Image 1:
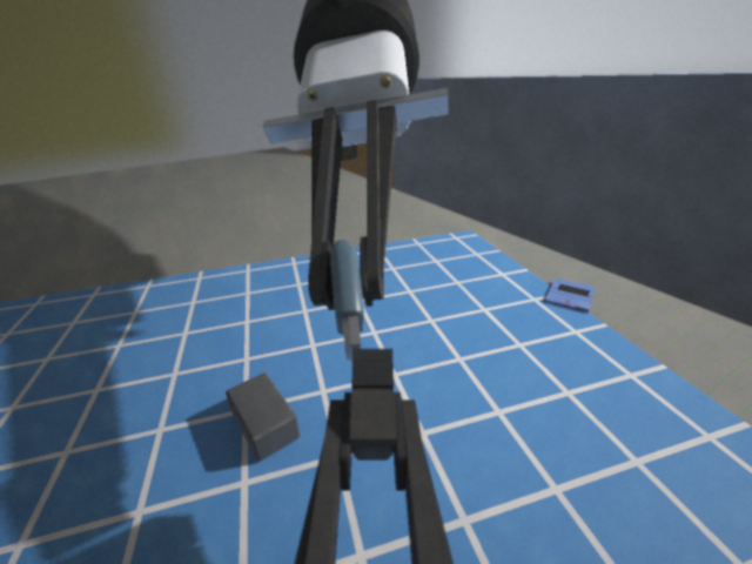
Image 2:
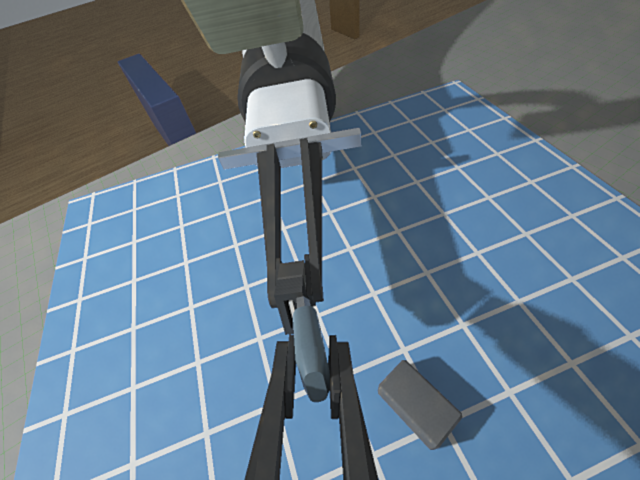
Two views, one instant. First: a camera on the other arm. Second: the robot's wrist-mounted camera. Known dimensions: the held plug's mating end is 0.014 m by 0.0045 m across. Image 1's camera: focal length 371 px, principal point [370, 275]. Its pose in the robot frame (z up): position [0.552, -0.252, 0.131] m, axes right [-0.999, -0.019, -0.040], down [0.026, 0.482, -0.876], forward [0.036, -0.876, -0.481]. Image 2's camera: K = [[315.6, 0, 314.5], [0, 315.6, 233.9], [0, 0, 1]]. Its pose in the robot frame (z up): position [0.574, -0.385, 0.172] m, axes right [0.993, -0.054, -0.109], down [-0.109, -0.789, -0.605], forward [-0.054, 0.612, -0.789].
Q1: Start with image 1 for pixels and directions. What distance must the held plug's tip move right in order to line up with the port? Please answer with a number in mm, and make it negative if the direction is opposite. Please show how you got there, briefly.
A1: Tip at [353, 353], port at [372, 363]
Gap along the axis ≈ 2.0 mm
Pushed straight in, it lands at [353, 360]
Its miss has a component of 19.4 px left
Scale that way ≈ 3.5 px/mm
Offset = 19.4 / 3.5 = 5.5 mm
=> +5.5

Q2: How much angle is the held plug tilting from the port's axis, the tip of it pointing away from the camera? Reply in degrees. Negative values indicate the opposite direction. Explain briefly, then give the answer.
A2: Tip at [353, 353]
30 mm back along its center line: [344, 265]
If it were straight, that would be at [355, 270]
The difference has a component of 5.7 px closer to the camera
At about 1.83 px/mm, that's 5.7 / 1.83 = 3.1 mm
Its rear end leans asin(3.1 / 30) = 6° that way, so its tip points farther from the camera
=> +6

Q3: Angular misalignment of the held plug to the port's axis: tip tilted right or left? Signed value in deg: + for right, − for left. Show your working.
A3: Tip at [353, 353]
30 mm back along its center line: [344, 265]
If it were straight, that would be at [355, 270]
The difference has a component of 11.0 px left
At about 3.03 px/mm, that's 11.0 / 3.03 = 3.6 mm
Its rear end leans asin(3.6 / 30) = 7° that way, so its tip points right
=> +7

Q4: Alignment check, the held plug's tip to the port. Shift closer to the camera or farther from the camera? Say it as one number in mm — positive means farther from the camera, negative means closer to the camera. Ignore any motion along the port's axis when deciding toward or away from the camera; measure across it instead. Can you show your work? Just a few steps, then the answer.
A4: Image 1: tip at [353, 353], port at [372, 363]
Image 2: tip at [306, 311], port at [293, 314]
Let g be the gap along the axis, d the offset away from image 1's camera, and s the offset to the right in image 1
s ≈ -5.6 mm
In image 1 it looks 2.7 mm out along the axis: 0.92 g - 0.38 d - 0.01 s = 2.7
In image 2 it looks -1.2 mm out along the axis: 0.66 g + 0.72 d + 0.21 s = -1.2
Solving: g = 2.1 mm, d = -1.9 mm
=> +1.9

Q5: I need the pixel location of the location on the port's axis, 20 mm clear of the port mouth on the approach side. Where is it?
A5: [372, 304]

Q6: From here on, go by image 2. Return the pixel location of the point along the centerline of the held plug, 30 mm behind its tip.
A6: [313, 370]

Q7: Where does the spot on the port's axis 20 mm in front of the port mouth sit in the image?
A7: [289, 355]

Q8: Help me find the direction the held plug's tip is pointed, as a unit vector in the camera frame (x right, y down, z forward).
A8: [-0.10, -0.34, 0.94]

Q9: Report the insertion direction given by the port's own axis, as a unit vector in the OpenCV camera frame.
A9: [0.00, -0.46, 0.89]

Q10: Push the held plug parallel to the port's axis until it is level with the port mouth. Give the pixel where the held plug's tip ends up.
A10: [306, 308]
